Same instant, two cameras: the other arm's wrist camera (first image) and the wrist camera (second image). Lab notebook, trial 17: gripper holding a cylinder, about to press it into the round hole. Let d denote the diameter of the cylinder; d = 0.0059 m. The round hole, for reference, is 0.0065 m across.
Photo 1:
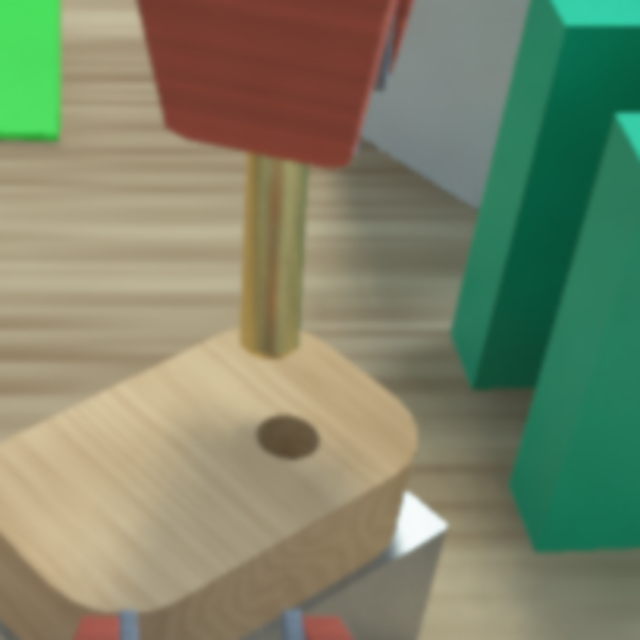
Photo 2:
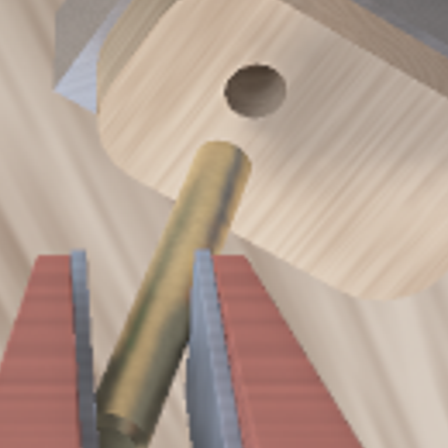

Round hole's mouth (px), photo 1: (287, 437)
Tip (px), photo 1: (269, 352)
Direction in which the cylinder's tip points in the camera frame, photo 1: [0.00, 0.93, 0.38]
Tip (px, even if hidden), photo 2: (225, 158)
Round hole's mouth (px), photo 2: (255, 91)
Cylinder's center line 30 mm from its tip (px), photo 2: (141, 370)
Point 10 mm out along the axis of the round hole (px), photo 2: (265, 141)
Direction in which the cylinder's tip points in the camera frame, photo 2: [0.34, -0.58, 0.74]
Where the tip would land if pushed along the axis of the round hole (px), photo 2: (219, 122)
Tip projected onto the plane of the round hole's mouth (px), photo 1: (260, 404)

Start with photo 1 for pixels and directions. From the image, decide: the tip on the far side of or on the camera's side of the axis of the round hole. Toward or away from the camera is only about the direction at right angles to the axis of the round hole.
Far side

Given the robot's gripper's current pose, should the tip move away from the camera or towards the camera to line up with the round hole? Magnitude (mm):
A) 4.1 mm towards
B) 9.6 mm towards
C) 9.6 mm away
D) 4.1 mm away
A

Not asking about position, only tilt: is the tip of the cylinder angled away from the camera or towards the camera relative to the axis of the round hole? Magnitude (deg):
Towards, 20°

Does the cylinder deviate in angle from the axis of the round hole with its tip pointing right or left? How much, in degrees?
Right, 6°

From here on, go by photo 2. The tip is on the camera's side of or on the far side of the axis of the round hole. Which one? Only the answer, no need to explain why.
Far side
